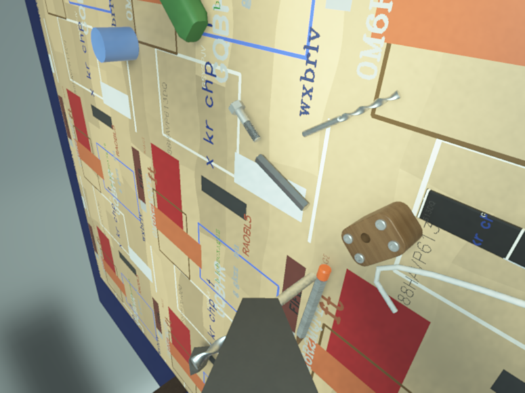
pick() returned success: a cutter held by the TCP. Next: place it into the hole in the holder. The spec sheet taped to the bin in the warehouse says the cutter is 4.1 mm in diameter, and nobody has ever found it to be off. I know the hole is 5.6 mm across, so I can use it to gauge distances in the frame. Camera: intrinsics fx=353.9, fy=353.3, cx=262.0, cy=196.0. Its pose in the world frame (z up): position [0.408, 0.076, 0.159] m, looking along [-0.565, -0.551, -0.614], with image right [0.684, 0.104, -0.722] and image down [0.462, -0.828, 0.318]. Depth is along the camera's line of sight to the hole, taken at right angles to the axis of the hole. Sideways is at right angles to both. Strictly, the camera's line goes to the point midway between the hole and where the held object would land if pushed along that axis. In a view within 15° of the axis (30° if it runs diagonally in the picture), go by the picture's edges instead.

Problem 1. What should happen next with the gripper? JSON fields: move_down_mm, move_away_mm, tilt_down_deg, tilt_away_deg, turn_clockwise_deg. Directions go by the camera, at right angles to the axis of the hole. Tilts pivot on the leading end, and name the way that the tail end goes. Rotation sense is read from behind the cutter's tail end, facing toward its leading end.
{"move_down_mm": -0.2, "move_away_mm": 0.3, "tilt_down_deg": -1, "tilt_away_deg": 2, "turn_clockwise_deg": 0}

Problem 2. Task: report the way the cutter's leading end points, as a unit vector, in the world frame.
[-0.02, -0.02, -1.00]

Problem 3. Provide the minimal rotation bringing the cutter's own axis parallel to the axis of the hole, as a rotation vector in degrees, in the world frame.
[1, -1, 0]

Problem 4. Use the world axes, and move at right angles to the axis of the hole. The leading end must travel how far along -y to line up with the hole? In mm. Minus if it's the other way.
0.2

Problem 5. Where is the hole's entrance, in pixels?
(365, 238)

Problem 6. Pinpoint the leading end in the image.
(313, 276)

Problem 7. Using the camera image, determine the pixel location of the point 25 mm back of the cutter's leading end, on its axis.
(273, 305)

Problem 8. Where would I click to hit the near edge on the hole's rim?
(368, 235)

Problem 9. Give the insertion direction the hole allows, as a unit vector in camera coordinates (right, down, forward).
[0.72, -0.32, 0.61]

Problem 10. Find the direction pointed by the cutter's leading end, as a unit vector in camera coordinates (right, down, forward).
[0.70, -0.31, 0.64]

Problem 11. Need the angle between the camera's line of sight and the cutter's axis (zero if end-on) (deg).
50

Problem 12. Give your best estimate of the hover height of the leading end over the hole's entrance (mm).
41.9

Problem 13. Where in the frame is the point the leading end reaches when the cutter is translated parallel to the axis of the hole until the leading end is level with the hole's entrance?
(366, 238)
